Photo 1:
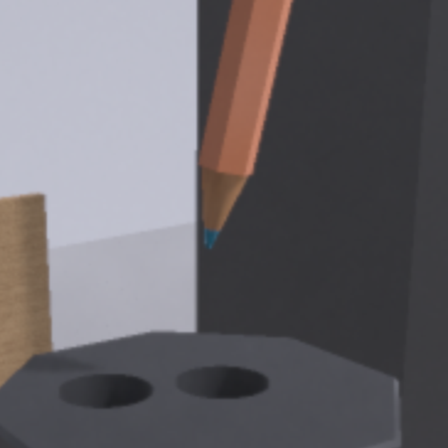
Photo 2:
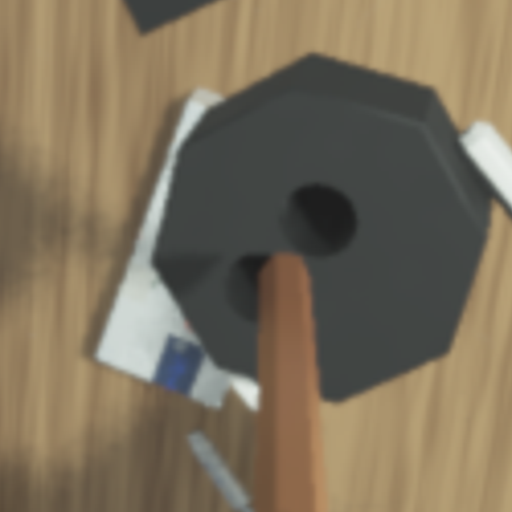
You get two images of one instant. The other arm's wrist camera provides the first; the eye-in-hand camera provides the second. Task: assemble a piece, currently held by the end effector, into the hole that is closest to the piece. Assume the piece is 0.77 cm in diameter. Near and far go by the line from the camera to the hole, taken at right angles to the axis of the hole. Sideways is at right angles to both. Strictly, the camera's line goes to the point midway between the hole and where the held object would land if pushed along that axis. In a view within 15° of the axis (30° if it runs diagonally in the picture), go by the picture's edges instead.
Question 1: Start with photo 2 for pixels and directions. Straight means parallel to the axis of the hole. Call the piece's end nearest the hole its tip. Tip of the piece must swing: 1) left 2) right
2
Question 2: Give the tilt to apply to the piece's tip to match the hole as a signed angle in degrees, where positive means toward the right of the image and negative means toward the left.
+6°
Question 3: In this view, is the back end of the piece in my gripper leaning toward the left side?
No
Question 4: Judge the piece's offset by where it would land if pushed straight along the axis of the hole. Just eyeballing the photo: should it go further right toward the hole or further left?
It should go further right.
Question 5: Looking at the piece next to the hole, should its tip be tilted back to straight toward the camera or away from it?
Its tip should be tilted back toward the camera.
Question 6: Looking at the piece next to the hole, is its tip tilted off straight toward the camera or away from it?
Its tip is tilted off away from the camera.
